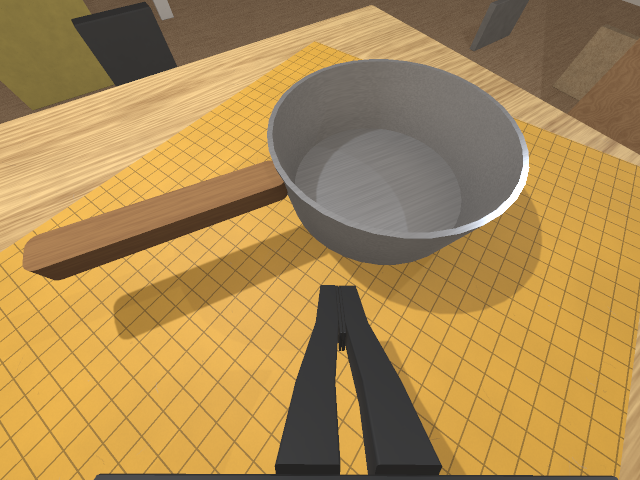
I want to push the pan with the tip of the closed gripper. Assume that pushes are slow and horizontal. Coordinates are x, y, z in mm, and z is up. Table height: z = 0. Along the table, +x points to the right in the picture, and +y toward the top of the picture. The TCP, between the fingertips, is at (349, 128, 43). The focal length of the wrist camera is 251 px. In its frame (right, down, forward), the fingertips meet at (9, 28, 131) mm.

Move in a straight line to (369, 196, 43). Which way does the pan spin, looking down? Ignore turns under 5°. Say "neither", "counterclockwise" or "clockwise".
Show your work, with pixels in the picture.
The push goes from (337, 293) to (364, 191).
In the picture, it goes mostly up.
The center of mass is at (372, 172). Projected to the push's height, it's at (378, 150).
The push's line passes through the center of mass.
Pushing up, through the center of mass, slides it with almost no turn.
Answer: neither

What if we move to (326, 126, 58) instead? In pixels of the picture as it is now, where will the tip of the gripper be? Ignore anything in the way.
(289, 288)

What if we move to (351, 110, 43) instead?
(342, 329)
